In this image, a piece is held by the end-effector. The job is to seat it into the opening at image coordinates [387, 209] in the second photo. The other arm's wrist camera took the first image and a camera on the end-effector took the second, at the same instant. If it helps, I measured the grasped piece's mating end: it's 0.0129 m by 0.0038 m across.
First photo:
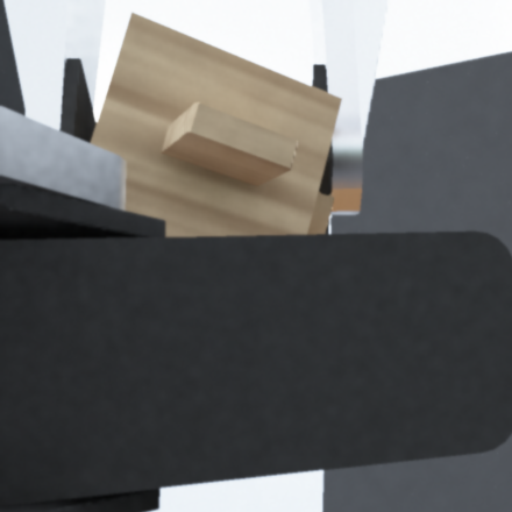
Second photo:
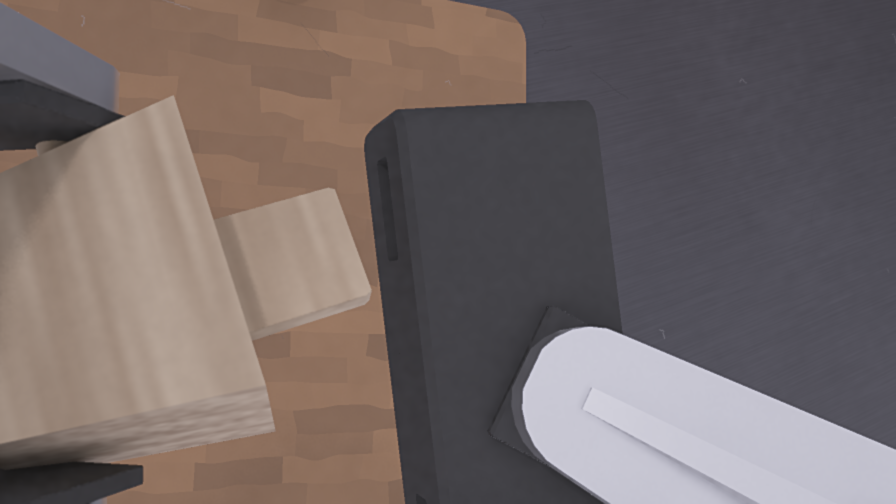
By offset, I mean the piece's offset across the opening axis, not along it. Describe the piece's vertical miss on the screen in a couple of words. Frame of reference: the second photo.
Too far down

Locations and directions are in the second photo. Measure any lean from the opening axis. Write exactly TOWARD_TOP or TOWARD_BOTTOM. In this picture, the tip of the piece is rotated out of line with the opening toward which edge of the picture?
TOWARD_TOP

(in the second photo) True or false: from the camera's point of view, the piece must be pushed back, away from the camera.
True

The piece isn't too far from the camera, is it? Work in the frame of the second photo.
No, it isn't.

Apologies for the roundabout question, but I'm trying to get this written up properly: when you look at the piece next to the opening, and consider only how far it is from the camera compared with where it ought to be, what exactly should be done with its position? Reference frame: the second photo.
Move it farther from the camera

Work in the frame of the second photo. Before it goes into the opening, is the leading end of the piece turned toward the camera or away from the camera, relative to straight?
toward

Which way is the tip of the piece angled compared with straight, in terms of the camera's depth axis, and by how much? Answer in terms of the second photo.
Toward the camera, 4°

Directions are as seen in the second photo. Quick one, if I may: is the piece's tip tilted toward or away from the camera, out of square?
Toward
